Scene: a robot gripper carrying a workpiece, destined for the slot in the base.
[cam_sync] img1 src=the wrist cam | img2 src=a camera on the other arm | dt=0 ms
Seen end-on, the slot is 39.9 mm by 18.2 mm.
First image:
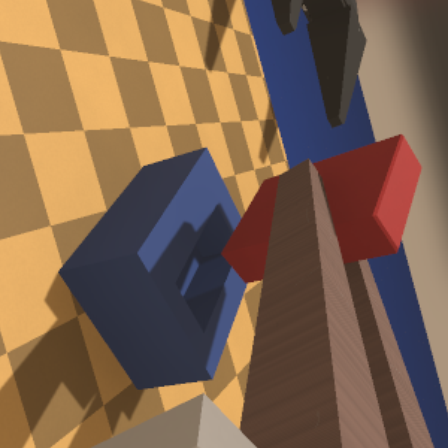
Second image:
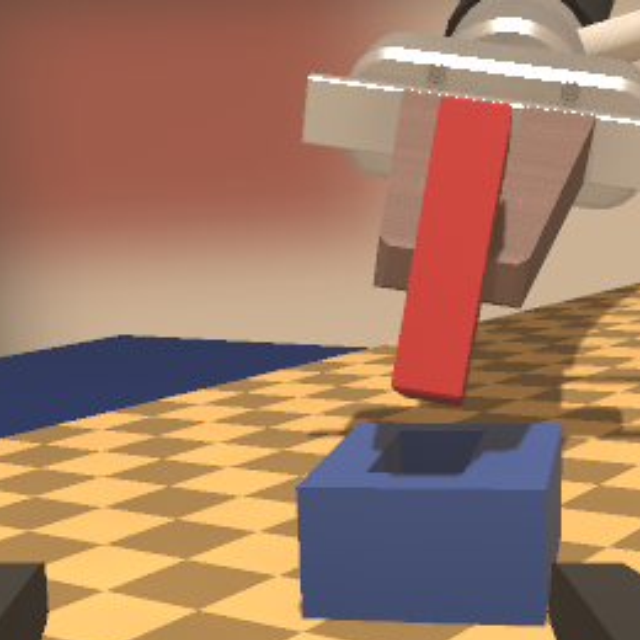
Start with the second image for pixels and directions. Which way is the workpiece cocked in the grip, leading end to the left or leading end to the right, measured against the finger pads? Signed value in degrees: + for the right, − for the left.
0

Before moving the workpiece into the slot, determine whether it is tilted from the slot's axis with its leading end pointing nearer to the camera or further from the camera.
nearer

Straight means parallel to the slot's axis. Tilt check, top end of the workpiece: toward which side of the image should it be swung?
Left

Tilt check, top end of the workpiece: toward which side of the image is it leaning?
Right

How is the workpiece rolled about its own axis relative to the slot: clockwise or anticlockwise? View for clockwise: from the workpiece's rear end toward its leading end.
anticlockwise

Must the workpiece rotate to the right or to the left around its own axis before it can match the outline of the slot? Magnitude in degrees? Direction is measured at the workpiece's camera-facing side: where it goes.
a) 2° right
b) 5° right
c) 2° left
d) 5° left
d

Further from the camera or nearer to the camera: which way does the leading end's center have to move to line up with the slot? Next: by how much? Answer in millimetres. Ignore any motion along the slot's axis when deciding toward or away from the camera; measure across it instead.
further, 11.6 mm
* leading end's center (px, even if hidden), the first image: [253, 229]
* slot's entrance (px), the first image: [210, 264]
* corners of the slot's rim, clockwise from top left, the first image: [216, 204], [239, 248], [204, 333], [175, 283]
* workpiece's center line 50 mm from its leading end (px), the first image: [399, 189]
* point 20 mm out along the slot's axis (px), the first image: [271, 250]
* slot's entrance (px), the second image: [429, 450]
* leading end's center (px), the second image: [428, 398]
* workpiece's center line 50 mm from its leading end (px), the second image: [476, 126]
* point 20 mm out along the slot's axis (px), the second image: [427, 348]
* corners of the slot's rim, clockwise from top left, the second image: [400, 430], [485, 430], [463, 473], [365, 472]
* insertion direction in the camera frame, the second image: [0.05, 0.95, 0.30]
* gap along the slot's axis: 12.3 mm
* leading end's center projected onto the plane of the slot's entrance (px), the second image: [430, 463]
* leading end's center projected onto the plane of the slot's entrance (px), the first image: [218, 237]
